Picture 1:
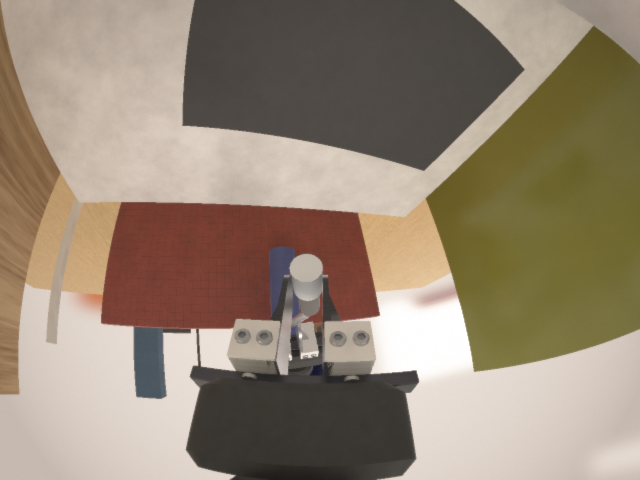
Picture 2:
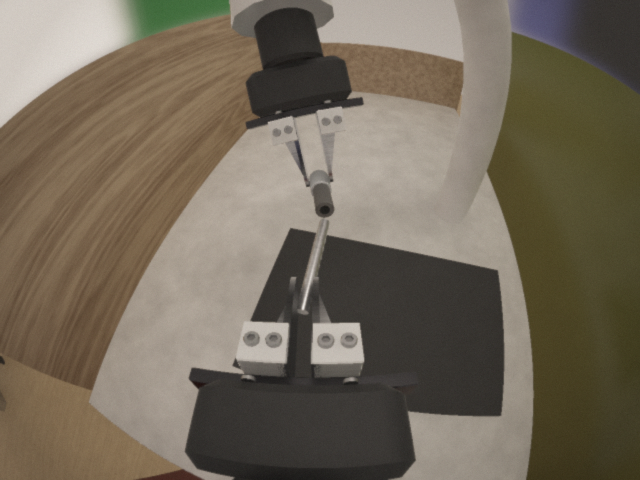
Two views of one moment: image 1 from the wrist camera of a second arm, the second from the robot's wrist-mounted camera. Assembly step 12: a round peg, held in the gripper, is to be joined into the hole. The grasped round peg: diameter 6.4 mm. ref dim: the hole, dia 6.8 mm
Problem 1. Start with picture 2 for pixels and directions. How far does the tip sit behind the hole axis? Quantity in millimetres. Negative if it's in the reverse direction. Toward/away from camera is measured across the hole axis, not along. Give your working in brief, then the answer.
Picture 2: tip at (324, 222), hole at (324, 210)
Picture 1: tip at (308, 312), hole at (309, 306)
Let g be the gap along the axis, d the offset away from picture 2's camera, and s the offset to the right in picture 2
s ≈ -1.6 mm
In picture 2 it looks 7.3 mm out along the axis: 0.55 g + 0.84 d + 0.01 s = 7.3
In picture 1 it looks 3.6 mm out along the axis: 0.39 g - 0.92 d + 0.07 s = 3.6
Solving: g = 11.8 mm, d = 1.0 mm
Answer: 1.0
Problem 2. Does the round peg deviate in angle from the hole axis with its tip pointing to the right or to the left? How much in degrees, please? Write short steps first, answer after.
Tip at (324, 222)
50 mm back along its center line: (306, 295)
If it were straight, that would be at (335, 284)
The difference has a component of 31.6 px to the left
At about 2.05 px/mm, that's 31.6 / 2.05 = 15.4 mm
Its rear end leans asin(15.4 / 50) = 18° that way, so its tip points to the right
Answer: 18° right
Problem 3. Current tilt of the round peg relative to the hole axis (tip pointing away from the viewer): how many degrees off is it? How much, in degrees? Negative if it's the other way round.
-10
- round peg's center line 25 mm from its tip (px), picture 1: (299, 318)
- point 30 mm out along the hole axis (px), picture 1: (311, 322)
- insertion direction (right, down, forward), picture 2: [-0.09, -0.65, 0.76]
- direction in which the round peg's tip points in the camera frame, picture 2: [0.19, -0.79, 0.59]
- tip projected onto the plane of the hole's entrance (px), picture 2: (322, 211)
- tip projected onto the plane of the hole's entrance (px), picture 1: (307, 305)
